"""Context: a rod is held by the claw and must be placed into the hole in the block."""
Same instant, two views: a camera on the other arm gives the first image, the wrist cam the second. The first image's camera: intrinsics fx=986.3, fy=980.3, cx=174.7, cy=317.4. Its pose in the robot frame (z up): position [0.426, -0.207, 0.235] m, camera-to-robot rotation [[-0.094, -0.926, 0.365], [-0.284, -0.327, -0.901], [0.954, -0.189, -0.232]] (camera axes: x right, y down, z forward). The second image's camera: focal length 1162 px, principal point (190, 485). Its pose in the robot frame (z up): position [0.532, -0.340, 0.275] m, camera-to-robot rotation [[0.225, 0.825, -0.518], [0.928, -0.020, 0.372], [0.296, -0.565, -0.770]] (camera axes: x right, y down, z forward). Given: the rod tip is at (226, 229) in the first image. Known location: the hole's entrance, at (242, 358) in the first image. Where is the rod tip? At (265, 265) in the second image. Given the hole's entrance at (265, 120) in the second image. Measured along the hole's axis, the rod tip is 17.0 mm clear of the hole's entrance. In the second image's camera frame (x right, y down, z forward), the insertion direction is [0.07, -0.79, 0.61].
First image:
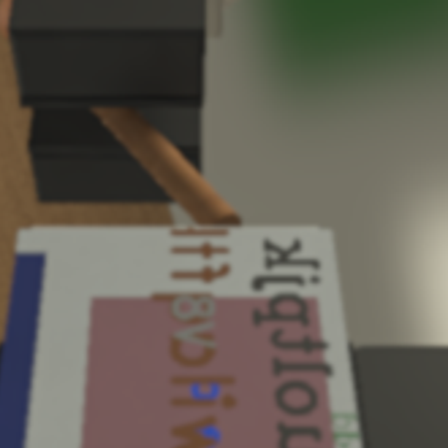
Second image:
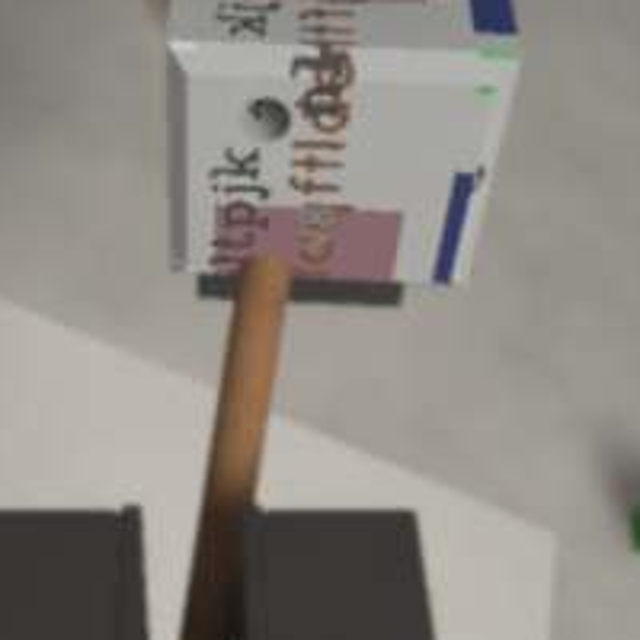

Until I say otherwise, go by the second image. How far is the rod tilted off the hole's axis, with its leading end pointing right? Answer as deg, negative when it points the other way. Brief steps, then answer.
Leading end at (265, 265)
20 mm back along its center line: (224, 522)
If it were straight, that would be at (257, 470)
The difference has a component of 32.1 px left
At about 14.29 px/mm, that's 32.1 / 14.29 = 2.2 mm
Its tail end leans asin(2.2 / 20) = 6° that way, so its leading end points right
Answer: 6
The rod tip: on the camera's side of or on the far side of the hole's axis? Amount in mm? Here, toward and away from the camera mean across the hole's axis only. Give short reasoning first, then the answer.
The second image: leading end at (265, 265), hole at (265, 120)
The first image: leading end at (226, 229), hole at (242, 358)
Let g be the gap along the axis, d the offset away from the second image's camera, and s the offset to the right in the second image
s ≈ 0.5 mm
In the second image it looks 10.6 mm out along the axis: 0.57 g + 0.82 d = 10.6
In the first image it looks 14.1 mm out along the axis: 0.81 g + 0.06 d + 0.58 s = 14.1
Solving: g = 17.0 mm, d = 1.1 mm
Answer: 1.1 mm to the far side
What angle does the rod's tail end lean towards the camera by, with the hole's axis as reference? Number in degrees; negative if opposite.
-29
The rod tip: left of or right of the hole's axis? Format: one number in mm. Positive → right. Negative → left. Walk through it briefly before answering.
Leading end at (265, 265), hole at (265, 120)
Gap along the axis ≈ 17.0 mm
Pushed straight in, it lands at (271, 131)
Its miss has a component of 6.0 px right
Scale that way ≈ 11.78 px/mm
Offset = 6.0 / 11.78 = 0.5 mm
Answer: 0.5
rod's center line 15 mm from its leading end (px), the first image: (159, 158)
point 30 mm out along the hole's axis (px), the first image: (231, 151)
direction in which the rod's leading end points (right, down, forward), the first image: [0.49, 0.61, -0.62]
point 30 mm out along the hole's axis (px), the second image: (253, 380)
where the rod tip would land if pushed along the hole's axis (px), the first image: (231, 355)
